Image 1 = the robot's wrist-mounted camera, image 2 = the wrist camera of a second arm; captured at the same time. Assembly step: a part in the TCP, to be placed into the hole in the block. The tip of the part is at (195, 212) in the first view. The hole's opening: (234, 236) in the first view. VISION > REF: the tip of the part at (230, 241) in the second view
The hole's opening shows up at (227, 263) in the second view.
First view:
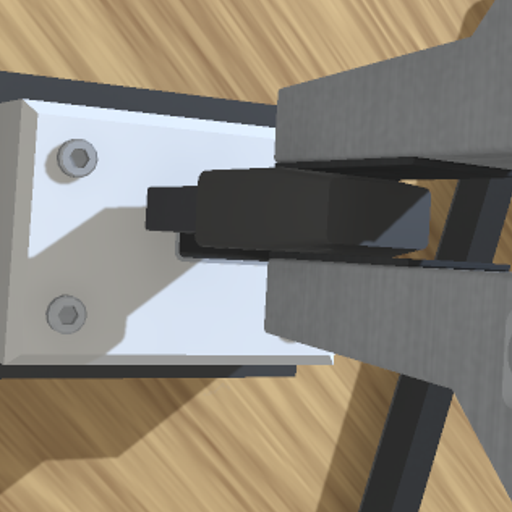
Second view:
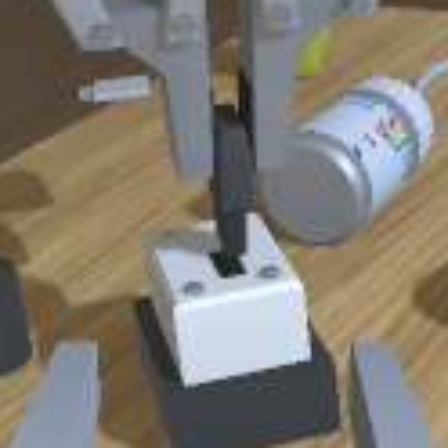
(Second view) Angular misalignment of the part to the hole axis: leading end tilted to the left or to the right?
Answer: left

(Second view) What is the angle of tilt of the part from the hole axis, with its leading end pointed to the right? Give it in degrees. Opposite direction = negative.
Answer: -3.8

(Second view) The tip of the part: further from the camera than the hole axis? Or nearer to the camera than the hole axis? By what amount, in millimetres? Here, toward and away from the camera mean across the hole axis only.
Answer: further, 6.0 mm

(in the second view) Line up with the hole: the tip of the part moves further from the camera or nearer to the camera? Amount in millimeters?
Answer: nearer, 6.0 mm

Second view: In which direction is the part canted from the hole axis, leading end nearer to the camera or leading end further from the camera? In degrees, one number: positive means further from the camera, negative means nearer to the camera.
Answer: +8.3

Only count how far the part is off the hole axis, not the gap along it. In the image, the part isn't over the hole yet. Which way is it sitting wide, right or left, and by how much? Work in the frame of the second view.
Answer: Right, 1.3 mm

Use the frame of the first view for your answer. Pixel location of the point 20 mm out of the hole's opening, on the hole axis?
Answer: (321, 247)

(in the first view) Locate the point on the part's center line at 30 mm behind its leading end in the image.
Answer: (379, 214)

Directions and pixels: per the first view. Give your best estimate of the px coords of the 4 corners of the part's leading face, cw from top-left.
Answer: (146, 186), (243, 195), (241, 236), (143, 230)

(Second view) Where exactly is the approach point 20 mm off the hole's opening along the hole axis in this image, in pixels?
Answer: (216, 175)

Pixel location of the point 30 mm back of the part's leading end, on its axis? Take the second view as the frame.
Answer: (225, 117)

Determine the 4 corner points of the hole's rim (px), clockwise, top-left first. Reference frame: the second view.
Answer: (208, 253), (232, 248), (246, 273), (221, 278)

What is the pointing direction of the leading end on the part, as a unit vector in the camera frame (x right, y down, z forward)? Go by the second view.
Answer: [0.04, 0.85, 0.53]

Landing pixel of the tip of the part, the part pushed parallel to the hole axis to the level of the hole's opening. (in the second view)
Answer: (231, 250)

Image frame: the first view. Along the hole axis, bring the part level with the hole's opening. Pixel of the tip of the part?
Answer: (187, 211)

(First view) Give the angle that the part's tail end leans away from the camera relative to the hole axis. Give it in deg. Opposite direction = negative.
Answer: +8.7

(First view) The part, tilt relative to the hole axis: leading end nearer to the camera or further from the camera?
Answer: nearer

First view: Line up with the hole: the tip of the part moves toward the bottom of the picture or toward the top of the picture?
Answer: down

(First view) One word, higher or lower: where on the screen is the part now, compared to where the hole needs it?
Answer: higher
